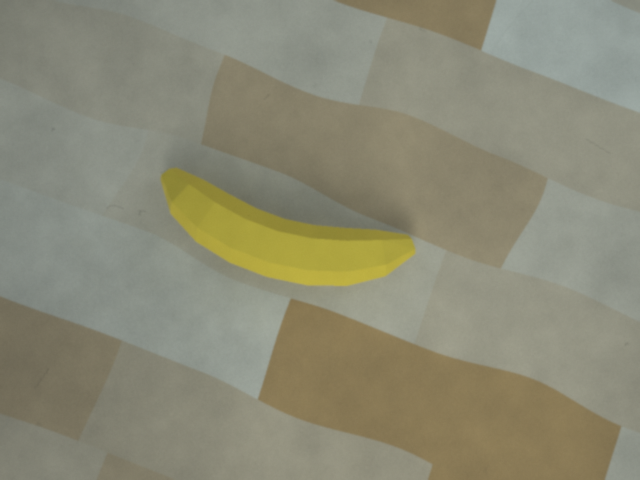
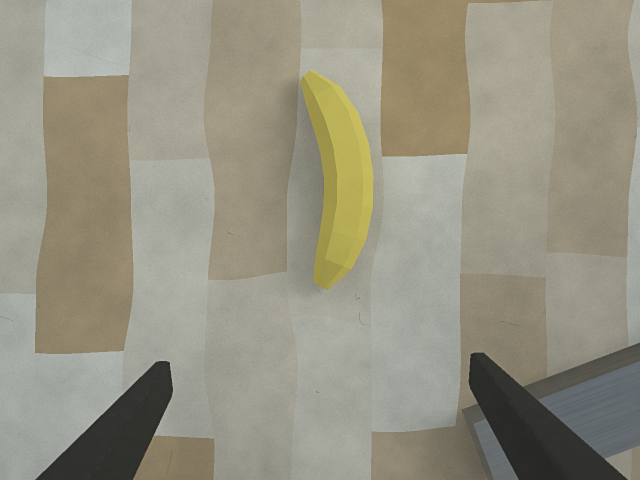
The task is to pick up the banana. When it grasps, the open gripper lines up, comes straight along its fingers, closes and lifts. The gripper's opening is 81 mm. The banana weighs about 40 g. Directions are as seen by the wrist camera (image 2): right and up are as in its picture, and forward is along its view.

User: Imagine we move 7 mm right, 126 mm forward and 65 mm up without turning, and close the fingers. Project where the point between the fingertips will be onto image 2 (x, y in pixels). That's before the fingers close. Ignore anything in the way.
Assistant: [333, 187]

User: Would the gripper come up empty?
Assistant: No
